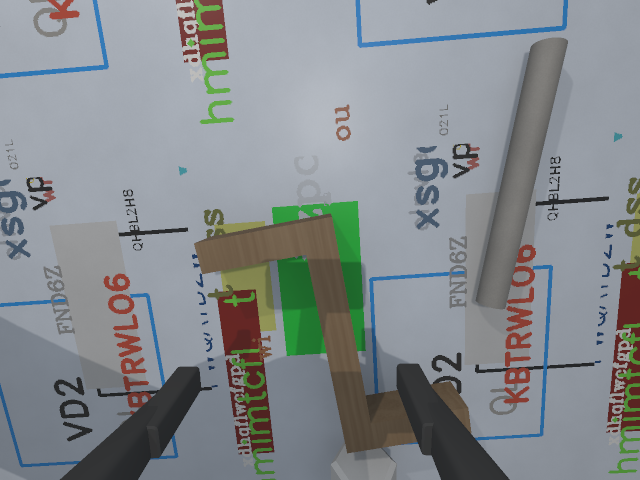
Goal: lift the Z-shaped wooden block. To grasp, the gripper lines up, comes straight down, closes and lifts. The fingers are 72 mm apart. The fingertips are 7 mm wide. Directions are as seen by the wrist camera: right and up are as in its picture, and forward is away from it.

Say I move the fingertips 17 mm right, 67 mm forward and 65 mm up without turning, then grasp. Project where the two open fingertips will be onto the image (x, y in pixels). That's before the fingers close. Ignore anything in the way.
(274, 217) and (395, 214)

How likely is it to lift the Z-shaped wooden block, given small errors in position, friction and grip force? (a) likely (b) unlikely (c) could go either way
b

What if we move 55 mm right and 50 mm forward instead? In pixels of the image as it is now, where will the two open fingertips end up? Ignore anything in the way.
(340, 334) and (474, 332)

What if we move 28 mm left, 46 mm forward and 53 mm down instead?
(183, 437) and (320, 435)
